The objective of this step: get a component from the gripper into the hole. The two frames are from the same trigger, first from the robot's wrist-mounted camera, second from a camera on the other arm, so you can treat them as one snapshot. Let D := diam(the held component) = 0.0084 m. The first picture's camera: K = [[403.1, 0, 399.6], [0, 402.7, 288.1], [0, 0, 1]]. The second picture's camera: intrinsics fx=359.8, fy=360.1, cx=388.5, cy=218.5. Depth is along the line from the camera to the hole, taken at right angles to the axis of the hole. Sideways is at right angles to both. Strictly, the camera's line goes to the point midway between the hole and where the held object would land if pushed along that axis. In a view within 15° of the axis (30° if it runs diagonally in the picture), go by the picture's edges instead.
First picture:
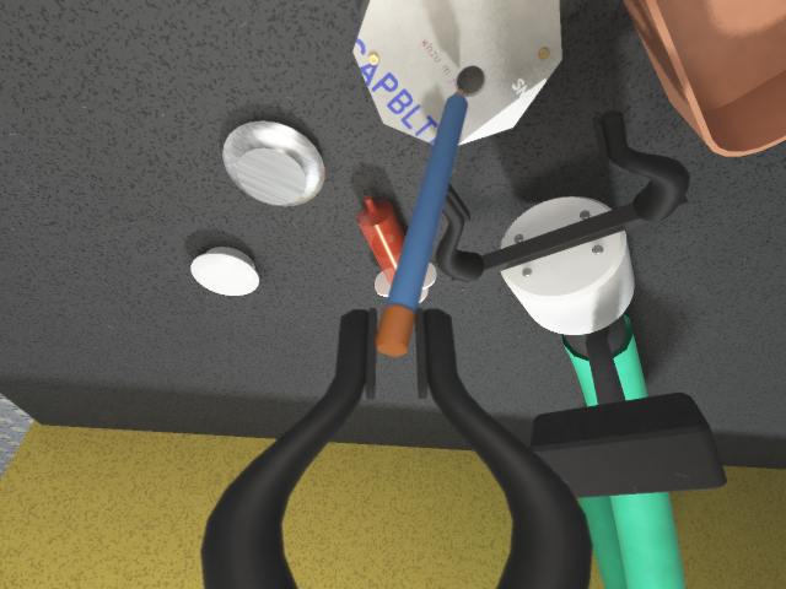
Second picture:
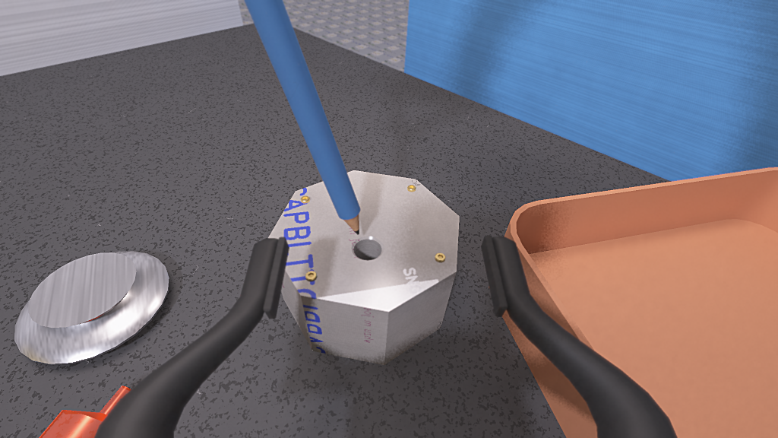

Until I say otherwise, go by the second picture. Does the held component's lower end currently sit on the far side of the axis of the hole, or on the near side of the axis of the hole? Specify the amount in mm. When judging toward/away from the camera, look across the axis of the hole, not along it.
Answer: 2.4 mm to the far side
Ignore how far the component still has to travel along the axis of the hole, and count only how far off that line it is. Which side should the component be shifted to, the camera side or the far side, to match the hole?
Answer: The camera side, 2.4 mm.
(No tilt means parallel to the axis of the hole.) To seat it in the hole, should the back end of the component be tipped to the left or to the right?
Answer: right
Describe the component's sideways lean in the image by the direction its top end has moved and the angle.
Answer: Left, 15°
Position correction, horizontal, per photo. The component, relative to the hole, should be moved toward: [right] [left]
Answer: Right
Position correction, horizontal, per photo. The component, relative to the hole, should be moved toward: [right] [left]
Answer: Right
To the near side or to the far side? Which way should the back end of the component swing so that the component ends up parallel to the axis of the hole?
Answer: near side
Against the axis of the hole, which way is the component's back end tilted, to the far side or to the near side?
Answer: far side
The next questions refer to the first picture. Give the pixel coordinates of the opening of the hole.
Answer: [470, 81]
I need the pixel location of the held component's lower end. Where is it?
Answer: [461, 87]
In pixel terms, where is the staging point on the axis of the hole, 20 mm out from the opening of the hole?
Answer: [477, 106]
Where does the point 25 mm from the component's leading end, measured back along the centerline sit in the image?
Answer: [450, 127]
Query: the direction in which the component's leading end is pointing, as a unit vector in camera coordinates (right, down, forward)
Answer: [0.23, -0.82, 0.51]
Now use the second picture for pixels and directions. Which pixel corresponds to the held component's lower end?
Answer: [358, 234]
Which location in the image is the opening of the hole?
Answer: [367, 248]
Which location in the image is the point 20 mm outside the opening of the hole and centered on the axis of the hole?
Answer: [367, 209]
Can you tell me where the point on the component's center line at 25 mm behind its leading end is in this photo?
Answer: [337, 182]
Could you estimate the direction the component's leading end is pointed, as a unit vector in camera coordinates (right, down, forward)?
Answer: [0.23, 0.72, 0.65]
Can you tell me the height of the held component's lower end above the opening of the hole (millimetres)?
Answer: 5.4
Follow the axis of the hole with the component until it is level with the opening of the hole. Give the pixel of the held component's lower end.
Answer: [358, 243]
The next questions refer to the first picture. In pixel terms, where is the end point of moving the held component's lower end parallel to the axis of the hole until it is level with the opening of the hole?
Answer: [460, 81]
